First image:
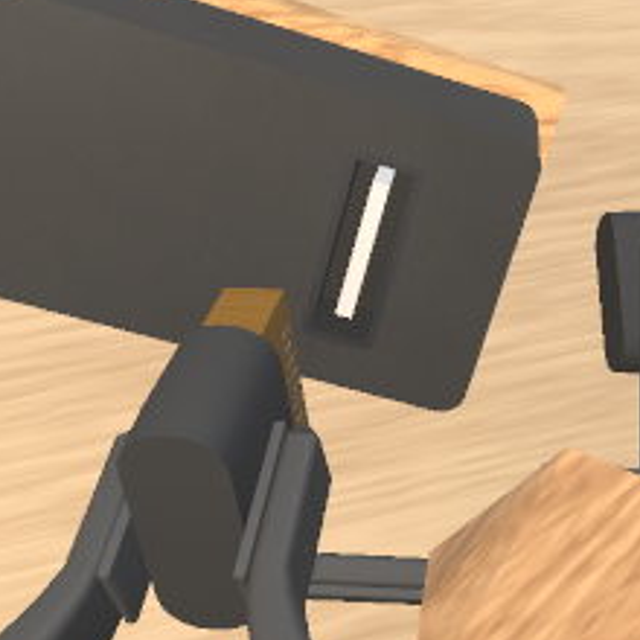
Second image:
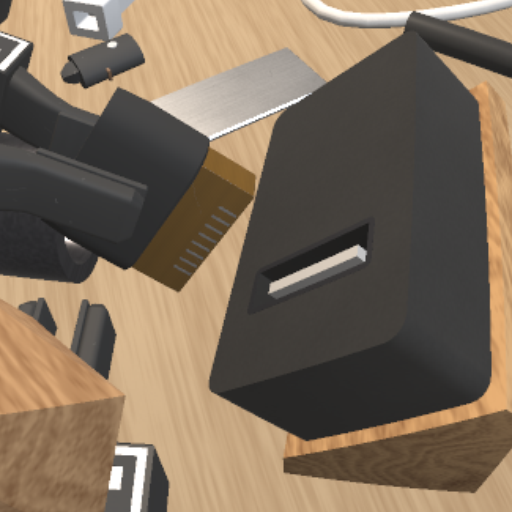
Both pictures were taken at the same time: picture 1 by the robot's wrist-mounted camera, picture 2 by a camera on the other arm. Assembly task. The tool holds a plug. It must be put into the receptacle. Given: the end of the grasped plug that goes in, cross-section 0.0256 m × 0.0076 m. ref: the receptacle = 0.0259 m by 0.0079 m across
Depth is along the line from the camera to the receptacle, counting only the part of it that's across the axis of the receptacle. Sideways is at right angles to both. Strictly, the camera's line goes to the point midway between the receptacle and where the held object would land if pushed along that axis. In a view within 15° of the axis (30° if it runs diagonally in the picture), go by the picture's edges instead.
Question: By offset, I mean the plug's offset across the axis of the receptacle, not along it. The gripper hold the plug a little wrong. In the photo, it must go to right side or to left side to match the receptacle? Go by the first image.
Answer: Right side
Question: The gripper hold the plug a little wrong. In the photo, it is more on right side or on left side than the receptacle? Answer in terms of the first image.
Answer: Left side
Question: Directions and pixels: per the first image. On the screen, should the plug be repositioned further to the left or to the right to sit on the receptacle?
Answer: It should be repositioned further to the right.
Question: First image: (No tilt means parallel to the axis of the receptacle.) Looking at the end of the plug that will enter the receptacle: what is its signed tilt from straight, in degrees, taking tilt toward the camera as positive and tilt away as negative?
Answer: 12°
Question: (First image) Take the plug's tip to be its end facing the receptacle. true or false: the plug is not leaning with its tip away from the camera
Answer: true
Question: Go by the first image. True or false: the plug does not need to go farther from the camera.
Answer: True
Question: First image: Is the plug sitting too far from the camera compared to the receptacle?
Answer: Yes
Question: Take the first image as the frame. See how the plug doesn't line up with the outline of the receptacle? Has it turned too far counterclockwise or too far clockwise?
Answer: counterclockwise
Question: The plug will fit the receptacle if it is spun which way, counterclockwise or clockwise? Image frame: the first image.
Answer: clockwise
